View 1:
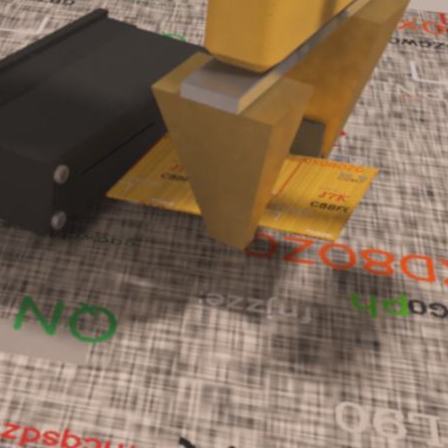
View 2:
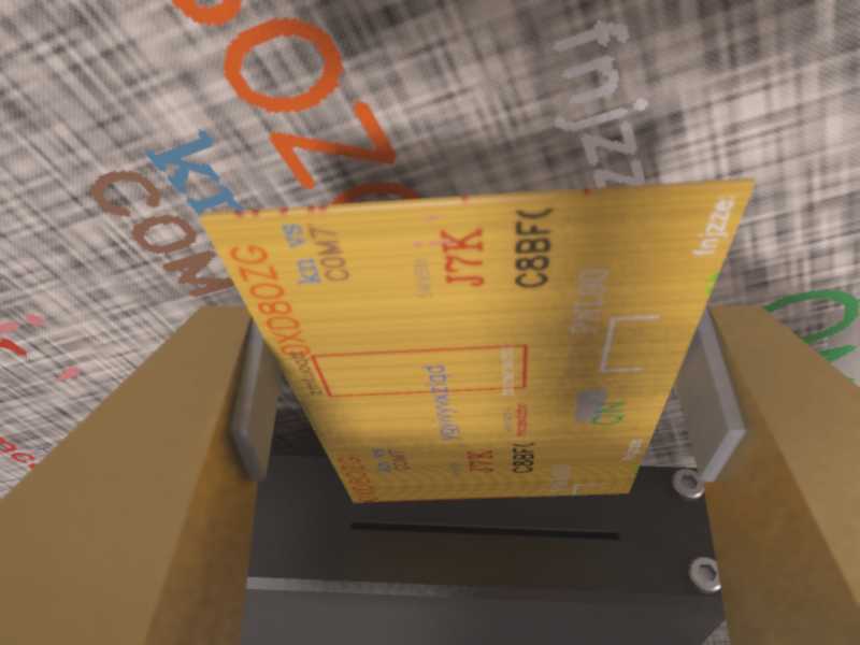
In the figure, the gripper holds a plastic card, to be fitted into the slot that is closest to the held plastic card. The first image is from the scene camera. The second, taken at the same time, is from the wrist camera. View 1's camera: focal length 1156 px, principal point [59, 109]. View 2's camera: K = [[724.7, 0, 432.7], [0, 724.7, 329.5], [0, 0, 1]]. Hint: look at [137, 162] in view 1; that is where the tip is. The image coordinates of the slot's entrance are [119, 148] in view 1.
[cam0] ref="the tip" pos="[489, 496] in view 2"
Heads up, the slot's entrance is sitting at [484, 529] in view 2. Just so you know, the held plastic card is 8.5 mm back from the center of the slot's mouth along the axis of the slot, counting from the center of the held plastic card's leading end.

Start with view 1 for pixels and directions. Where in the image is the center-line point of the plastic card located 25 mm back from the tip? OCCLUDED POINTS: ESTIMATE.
[197, 173]
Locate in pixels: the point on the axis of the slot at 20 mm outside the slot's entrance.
[164, 164]
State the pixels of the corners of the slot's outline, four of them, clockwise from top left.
[83, 172], [153, 122], [153, 125], [83, 176]
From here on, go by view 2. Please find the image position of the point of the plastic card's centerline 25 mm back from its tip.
[485, 446]
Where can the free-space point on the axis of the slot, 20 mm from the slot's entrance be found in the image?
[490, 484]
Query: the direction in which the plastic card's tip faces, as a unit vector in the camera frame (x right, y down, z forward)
[0.09, 0.53, 0.84]
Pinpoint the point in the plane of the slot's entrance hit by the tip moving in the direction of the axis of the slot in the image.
[486, 515]
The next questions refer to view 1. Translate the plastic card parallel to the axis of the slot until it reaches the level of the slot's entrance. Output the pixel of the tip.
[118, 156]
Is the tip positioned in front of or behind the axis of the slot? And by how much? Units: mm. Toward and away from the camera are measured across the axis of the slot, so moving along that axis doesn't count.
1.3 mm behind
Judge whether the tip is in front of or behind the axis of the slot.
behind
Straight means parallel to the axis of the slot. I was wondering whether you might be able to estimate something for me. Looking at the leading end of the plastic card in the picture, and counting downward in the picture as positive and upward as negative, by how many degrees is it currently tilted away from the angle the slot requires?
+9°
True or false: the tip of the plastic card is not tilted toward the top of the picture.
True
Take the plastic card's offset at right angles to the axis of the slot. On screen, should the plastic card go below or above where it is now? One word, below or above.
above
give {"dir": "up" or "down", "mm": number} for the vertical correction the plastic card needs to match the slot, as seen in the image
{"dir": "up", "mm": 3.0}
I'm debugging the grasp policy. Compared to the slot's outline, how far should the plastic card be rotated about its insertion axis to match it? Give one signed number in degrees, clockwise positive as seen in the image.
2°
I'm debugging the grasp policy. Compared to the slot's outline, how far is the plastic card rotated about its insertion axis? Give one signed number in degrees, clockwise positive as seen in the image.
-2°
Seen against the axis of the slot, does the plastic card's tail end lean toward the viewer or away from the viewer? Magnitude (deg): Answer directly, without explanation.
0 deg
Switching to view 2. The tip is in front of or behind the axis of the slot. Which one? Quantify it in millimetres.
3.3 mm behind
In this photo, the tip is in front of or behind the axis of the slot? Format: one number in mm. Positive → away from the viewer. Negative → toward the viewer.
+3.3
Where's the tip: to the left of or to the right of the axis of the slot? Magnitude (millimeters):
0.1 mm right
